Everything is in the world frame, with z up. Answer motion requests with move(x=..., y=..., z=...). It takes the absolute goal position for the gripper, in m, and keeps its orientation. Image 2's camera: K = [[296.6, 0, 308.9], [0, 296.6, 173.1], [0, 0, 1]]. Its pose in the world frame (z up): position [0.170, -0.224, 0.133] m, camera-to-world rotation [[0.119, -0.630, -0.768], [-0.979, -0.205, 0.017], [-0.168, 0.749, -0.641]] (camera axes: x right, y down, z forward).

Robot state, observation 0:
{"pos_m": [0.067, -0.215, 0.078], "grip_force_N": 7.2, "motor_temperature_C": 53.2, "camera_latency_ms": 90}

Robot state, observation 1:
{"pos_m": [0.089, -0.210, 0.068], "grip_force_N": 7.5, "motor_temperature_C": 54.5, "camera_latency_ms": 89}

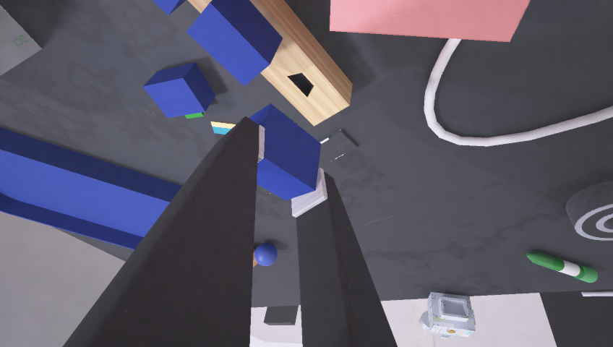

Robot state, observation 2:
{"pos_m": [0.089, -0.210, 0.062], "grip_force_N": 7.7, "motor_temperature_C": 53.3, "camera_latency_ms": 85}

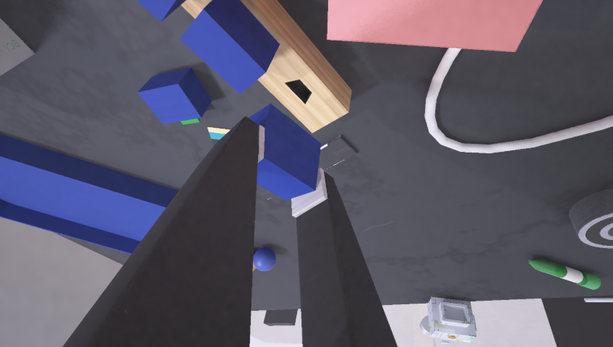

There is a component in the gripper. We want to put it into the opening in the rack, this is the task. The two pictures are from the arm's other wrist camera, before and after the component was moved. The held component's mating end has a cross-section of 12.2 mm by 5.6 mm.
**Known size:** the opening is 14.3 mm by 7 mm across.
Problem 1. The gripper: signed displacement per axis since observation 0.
[0.022, 0.005, -0.016]
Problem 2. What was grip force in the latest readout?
7.7 N
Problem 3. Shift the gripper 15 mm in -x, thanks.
move(x=0.074, y=-0.210, z=0.062)
